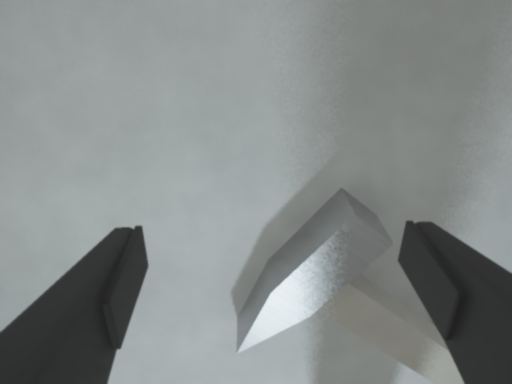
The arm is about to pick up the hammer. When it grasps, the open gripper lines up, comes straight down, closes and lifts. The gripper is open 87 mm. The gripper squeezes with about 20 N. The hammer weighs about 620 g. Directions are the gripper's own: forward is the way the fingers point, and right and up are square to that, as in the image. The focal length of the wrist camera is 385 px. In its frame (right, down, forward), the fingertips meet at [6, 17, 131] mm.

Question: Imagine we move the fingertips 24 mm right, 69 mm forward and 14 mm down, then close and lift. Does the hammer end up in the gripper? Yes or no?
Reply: No

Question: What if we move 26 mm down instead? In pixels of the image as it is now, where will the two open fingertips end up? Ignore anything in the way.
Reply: [155, 303] and [389, 297]

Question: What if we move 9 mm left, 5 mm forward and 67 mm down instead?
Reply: [148, 367] and [349, 361]

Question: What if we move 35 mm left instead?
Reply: [40, 248] and [299, 242]

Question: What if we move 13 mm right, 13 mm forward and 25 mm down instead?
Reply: [193, 278] and [408, 273]

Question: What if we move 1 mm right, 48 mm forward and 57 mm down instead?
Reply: [182, 281] and [350, 277]

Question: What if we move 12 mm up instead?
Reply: [141, 215] and [407, 211]
